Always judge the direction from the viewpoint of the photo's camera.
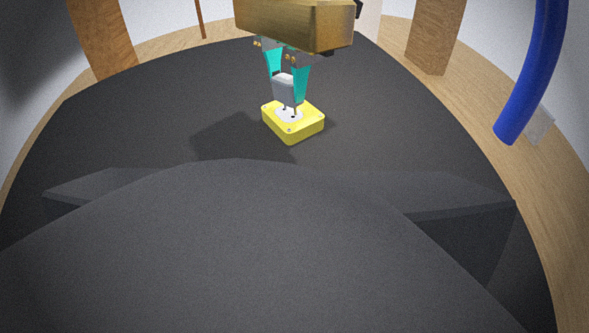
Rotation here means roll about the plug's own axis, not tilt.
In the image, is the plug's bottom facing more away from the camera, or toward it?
Away
